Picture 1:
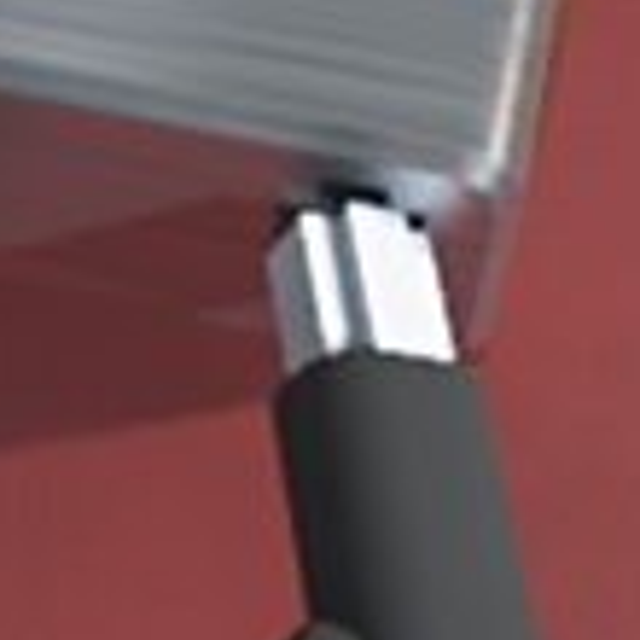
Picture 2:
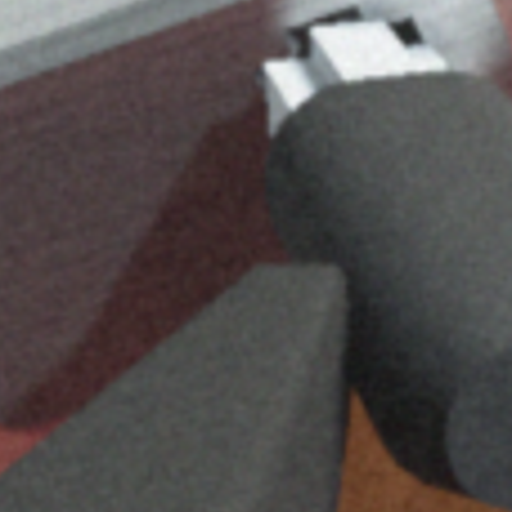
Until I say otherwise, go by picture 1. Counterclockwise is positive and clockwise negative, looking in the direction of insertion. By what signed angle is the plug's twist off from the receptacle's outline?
-20.8°

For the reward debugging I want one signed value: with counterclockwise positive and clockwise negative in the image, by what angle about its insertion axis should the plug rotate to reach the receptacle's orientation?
20.8°

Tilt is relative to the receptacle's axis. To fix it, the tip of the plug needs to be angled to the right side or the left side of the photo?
It needs to be angled to the right side.

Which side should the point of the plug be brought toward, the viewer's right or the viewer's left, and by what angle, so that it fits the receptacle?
The viewer's right, 18.5°
